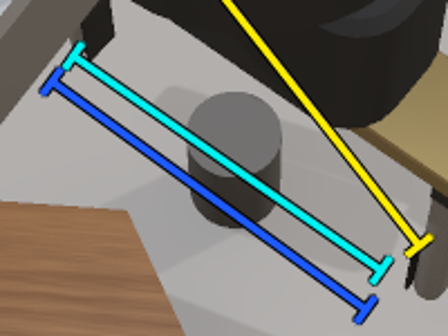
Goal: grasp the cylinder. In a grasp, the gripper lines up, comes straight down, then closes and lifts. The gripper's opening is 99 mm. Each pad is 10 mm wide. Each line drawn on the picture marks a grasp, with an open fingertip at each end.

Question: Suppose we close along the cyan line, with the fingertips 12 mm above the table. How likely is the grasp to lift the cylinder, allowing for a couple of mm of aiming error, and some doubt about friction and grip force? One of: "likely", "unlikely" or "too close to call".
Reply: likely
